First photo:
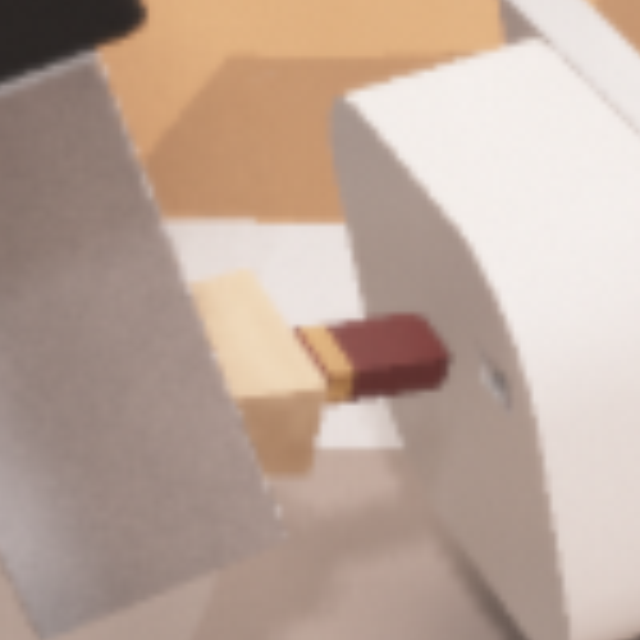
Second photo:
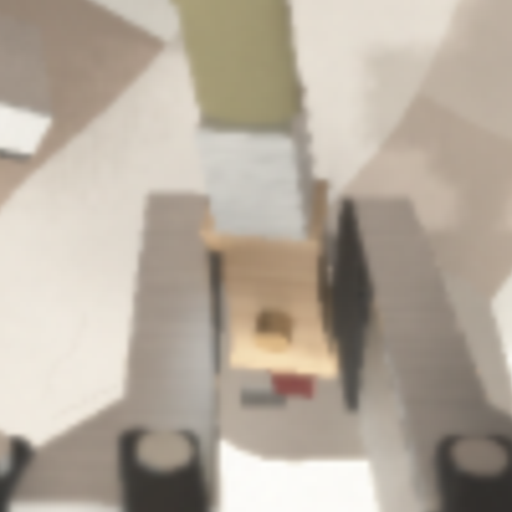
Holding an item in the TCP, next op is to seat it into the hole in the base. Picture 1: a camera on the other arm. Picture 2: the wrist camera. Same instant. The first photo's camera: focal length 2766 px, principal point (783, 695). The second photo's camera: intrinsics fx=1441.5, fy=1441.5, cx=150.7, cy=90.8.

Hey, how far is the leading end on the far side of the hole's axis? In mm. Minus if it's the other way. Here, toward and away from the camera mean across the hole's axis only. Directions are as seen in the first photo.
2.6
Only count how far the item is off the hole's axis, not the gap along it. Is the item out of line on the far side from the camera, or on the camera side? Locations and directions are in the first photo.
On the far side from the camera, 2.6 mm.
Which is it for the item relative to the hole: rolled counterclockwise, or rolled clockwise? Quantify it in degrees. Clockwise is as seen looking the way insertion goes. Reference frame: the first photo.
Unclear from this view: probably between 30° clockwise and 4° counterclockwise. A closer look or another angle would help.
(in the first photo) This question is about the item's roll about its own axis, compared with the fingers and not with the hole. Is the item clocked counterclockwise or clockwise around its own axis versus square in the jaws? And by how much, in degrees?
Can't tell exactly from this view: somewhere between 23° clockwise and 11° counterclockwise. I'd look again from closer, or from another side.
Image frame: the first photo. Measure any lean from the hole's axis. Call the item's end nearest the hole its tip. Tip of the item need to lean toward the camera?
Yes
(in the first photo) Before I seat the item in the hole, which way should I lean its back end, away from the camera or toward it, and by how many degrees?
Away from the camera, by 14 degrees.
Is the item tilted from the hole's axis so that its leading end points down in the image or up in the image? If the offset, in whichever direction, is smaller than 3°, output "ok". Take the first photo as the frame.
down
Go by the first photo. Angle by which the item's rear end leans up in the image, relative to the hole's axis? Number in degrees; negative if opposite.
9
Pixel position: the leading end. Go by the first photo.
(435, 349)
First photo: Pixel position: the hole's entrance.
(494, 378)
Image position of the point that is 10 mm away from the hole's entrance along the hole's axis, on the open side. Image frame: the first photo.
(354, 425)
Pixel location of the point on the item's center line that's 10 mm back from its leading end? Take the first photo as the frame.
(300, 368)
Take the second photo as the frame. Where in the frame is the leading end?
(295, 388)
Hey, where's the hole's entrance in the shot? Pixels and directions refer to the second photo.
(263, 397)
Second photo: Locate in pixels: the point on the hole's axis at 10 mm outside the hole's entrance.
(264, 339)
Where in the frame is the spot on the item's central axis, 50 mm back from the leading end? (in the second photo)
(255, 145)
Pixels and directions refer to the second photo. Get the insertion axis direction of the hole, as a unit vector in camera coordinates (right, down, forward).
[0.03, 0.82, 0.57]
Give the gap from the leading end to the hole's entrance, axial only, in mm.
2.6 mm
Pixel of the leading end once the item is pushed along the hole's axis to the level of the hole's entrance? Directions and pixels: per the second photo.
(295, 403)
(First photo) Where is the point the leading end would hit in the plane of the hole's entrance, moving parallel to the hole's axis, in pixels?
(470, 337)
